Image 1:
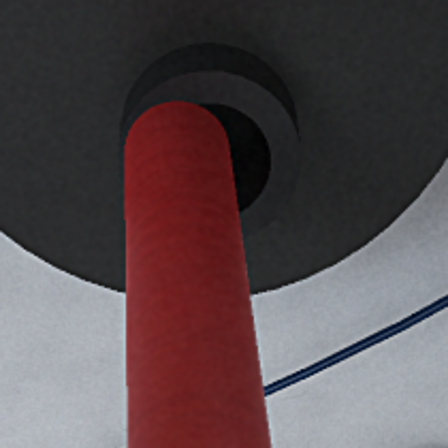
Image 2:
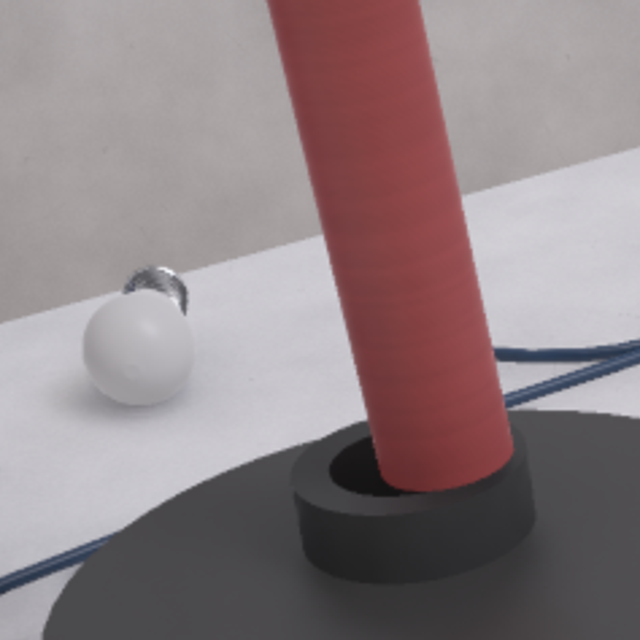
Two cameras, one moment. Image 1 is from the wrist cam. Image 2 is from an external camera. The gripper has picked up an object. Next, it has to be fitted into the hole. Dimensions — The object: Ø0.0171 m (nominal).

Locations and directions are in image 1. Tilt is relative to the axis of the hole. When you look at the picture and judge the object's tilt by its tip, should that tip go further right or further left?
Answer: The tip should go further right.
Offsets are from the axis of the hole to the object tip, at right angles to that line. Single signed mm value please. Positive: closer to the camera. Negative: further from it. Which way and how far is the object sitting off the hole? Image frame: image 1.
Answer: 2
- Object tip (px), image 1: [177, 153]
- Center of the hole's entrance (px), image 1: [209, 164]
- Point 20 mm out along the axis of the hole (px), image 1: [209, 232]
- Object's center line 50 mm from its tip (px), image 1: [191, 350]
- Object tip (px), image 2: [447, 459]
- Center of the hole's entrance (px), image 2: [408, 459]
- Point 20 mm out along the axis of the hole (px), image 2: [384, 314]
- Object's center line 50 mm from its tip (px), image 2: [360, 77]
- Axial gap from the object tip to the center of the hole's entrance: 1 mm
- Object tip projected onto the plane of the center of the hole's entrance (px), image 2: [448, 464]
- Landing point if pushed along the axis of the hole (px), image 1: [177, 151]
